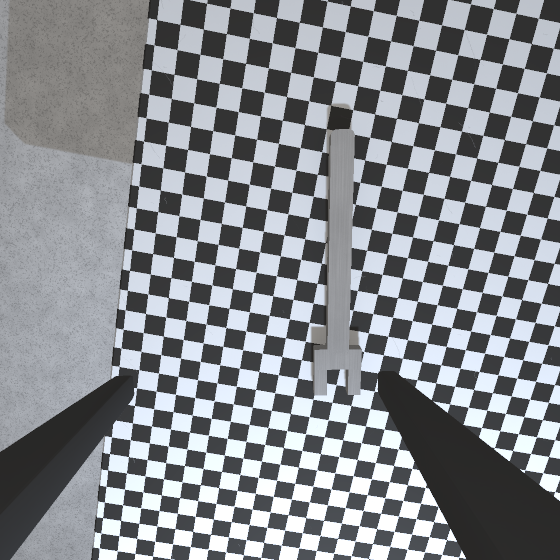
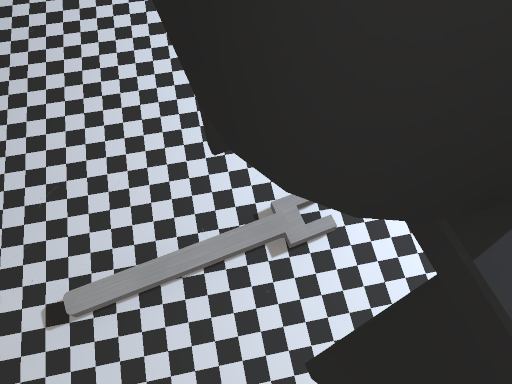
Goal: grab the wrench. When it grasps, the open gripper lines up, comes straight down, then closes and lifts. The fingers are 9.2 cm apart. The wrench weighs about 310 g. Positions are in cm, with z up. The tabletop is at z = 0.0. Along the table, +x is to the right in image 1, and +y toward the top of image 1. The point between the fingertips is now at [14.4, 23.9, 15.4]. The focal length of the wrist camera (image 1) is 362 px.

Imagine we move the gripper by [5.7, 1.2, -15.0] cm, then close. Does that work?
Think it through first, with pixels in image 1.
Open fingertips: [281, 280] and [399, 278]
Their height above the table: 0.4 cm
Way in: clear.
The fingers overlap it by 0.6 cm from their tips.
Width at the pads: 1.6 cm
Once gripped, the pads press on it head-on.
Weight: about 310 g
Center of mass: [338, 282], 0.2 cm horizontally from the middle of where it's gripped
The pads can hold that.
Answer: Yes
